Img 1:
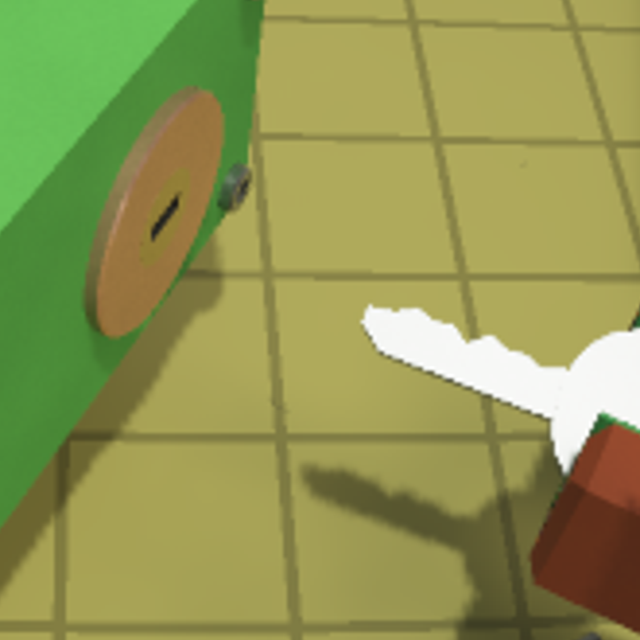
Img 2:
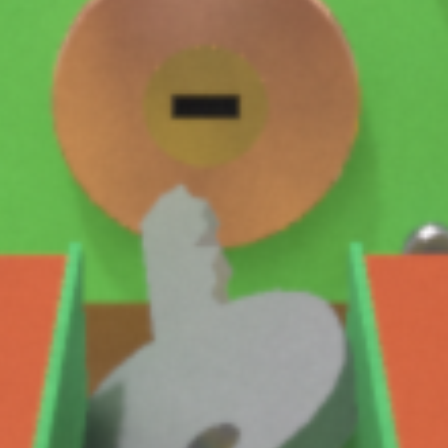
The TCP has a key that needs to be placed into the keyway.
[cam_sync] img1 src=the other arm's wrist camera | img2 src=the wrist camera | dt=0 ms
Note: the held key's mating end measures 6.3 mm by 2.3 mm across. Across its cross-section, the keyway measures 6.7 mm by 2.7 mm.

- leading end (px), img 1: [365, 316]
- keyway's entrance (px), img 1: [165, 216]
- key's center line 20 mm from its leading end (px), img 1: [533, 382]
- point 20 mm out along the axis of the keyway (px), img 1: [322, 282]
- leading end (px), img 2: [178, 200]
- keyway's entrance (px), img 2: [205, 106]
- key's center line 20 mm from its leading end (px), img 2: [198, 316]
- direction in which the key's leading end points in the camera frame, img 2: [-0.09, -0.40, 0.91]
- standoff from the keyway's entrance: 26.2 mm
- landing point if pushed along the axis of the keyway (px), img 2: [184, 106]
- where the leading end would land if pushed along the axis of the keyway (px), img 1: [156, 228]
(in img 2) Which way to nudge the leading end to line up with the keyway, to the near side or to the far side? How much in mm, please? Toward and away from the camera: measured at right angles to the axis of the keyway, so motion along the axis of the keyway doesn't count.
0.1 mm to the near side
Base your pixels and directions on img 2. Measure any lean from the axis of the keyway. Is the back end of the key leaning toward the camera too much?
No
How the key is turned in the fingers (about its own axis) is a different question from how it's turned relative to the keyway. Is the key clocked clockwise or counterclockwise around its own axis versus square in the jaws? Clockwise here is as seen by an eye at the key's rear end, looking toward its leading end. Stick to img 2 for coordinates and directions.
counterclockwise
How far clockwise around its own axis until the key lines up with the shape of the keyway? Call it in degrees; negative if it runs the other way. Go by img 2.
+27
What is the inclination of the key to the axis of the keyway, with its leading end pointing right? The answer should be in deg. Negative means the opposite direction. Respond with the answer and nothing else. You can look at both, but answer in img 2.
-5
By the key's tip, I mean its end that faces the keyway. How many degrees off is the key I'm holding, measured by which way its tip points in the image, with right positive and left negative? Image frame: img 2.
-5°
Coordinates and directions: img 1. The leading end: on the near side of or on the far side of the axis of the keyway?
near side
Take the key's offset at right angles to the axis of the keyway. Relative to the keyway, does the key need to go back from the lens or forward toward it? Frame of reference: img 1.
Back from the lens, 1.4 mm.
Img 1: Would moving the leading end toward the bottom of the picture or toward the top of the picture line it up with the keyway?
up
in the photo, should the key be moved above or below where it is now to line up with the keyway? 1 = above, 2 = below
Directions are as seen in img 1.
1
